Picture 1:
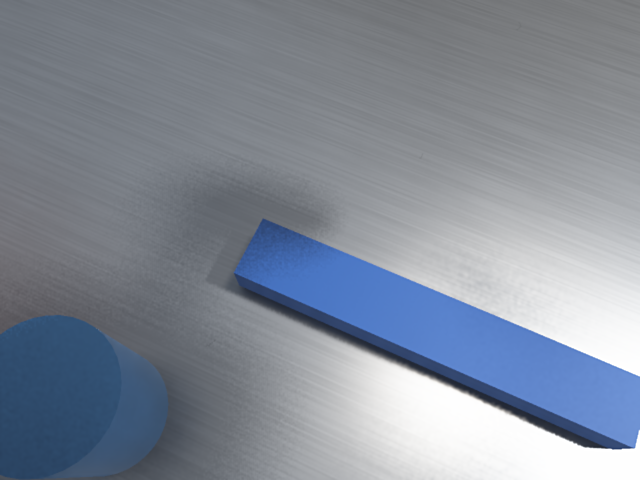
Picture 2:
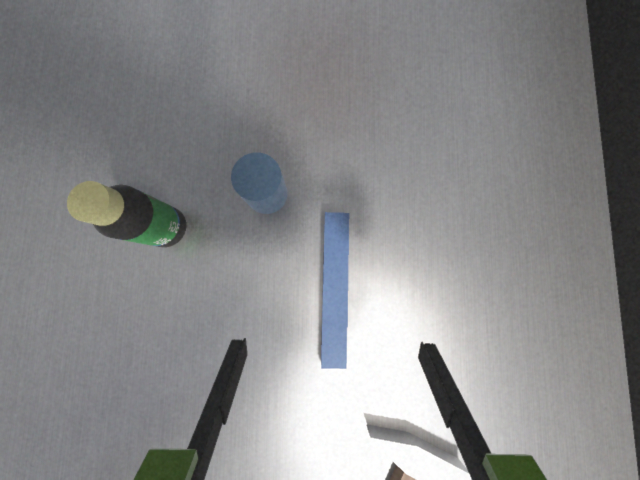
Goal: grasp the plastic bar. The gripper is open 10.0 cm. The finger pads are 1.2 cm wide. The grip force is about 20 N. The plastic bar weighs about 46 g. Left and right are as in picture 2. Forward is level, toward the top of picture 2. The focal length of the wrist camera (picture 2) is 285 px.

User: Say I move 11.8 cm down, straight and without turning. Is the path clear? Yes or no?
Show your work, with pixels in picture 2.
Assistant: Path of the gripper's tip: [333, 347] to [326, 318]
Height above the table: 11.2 cm to -0.6 cm
After 11.1 cm, a finger hits the table at [378, 325].
Answer: No

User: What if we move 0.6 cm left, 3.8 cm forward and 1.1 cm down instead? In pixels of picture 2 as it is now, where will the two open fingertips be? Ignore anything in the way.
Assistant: [244, 279] and [401, 282]

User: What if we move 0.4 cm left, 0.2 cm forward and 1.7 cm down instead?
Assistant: [247, 335] and [403, 338]
